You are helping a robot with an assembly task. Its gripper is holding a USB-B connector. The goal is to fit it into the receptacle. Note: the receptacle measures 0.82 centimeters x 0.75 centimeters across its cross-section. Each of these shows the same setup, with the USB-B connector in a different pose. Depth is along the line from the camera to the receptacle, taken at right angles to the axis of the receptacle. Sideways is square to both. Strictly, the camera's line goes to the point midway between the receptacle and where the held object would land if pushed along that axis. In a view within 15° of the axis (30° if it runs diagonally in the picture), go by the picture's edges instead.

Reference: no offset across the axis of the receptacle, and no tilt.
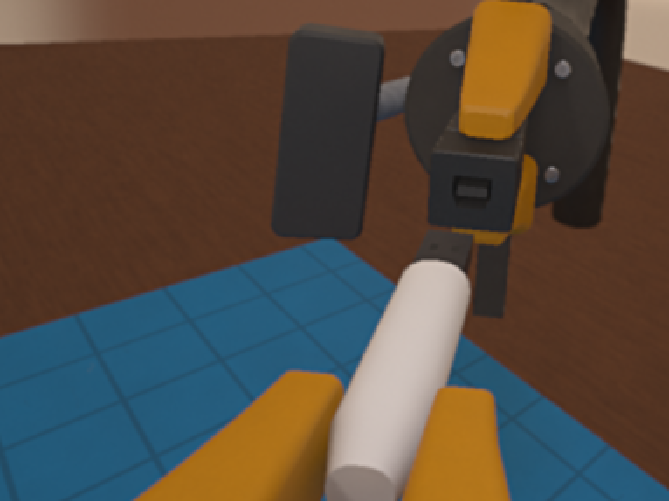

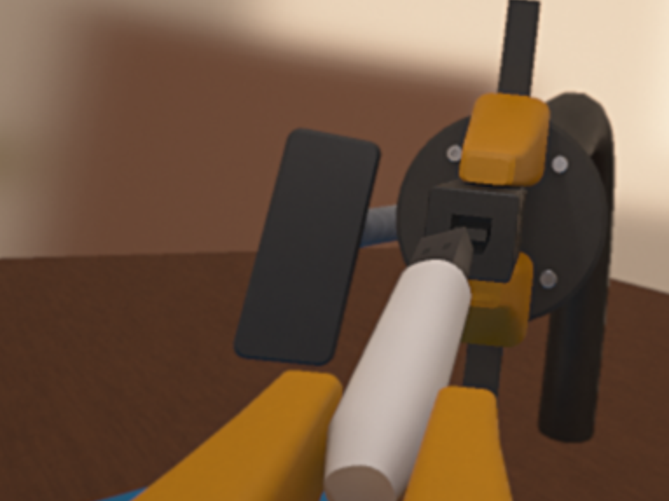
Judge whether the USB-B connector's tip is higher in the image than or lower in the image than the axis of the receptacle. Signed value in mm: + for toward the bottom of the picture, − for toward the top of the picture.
+0.5

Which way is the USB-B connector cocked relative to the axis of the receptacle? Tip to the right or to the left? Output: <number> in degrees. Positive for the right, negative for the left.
+1
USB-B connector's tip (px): [450, 249]
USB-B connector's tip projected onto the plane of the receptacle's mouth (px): [463, 237]
